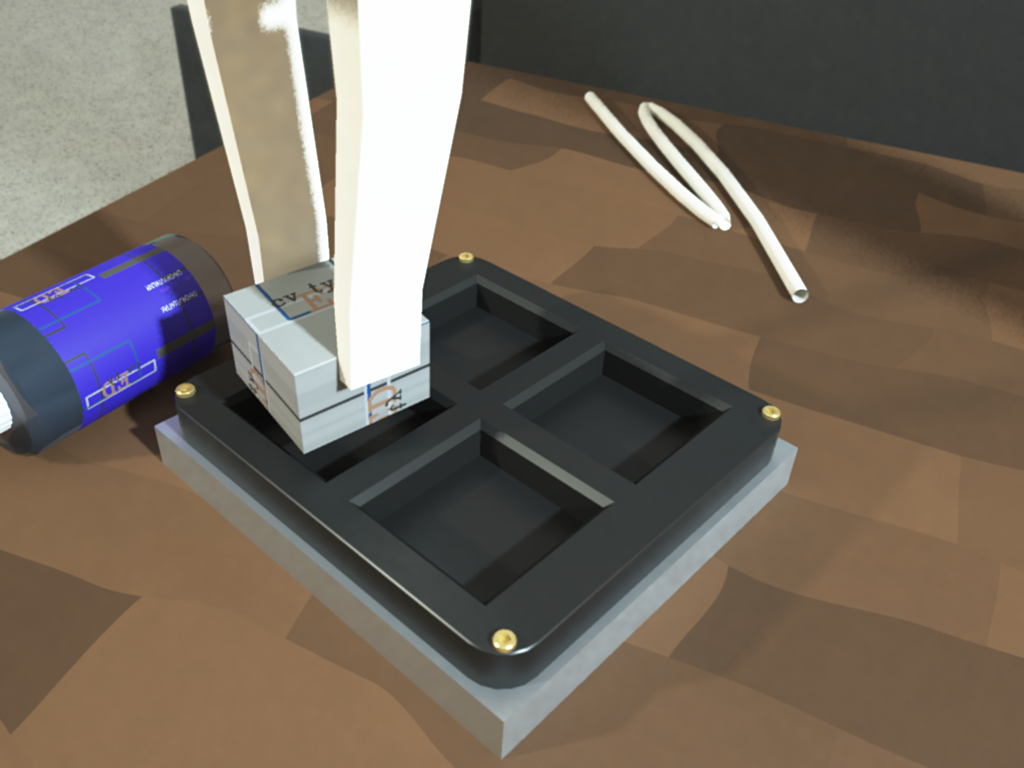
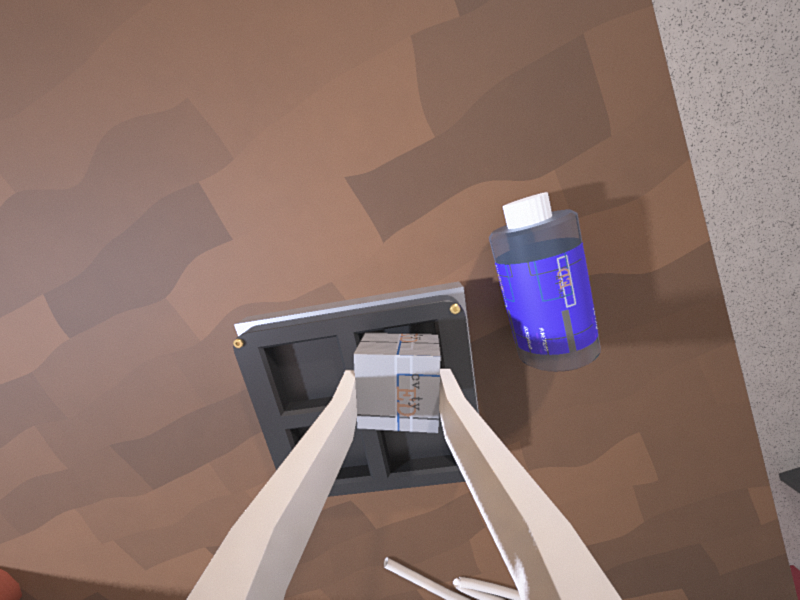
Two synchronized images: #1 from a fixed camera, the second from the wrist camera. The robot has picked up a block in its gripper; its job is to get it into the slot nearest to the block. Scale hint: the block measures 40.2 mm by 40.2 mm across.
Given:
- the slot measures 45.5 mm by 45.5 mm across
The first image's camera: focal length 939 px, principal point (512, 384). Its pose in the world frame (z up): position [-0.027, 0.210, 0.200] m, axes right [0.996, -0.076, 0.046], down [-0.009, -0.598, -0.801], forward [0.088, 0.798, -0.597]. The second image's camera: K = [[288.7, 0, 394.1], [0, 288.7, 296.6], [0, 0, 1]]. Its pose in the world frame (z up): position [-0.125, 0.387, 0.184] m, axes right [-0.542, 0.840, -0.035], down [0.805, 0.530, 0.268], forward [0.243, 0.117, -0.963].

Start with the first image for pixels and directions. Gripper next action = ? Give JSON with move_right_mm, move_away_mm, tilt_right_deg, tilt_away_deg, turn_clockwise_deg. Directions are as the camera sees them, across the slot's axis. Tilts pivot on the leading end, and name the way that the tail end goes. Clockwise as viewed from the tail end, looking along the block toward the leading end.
{"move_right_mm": 1.6, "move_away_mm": 1.2, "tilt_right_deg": 0, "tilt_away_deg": 4, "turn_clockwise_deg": -9}
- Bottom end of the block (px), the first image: (332, 385)
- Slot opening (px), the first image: (339, 402)
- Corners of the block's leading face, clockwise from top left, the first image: (236, 373), (356, 326), (429, 397), (304, 454)
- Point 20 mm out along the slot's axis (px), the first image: (334, 346)
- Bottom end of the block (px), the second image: (401, 367)
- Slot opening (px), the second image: (402, 363)
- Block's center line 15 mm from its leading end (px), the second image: (399, 380)
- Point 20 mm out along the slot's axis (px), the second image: (402, 382)
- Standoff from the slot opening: 7 mm
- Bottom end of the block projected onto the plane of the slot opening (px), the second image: (401, 360)
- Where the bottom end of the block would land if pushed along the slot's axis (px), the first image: (334, 405)
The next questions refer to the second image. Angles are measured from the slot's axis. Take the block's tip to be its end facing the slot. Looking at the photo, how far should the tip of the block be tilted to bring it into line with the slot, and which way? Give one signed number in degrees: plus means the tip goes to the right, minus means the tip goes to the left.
-4°
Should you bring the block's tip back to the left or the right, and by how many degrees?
The left, 4°
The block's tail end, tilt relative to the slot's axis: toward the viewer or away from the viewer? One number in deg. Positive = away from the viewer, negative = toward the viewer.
-2
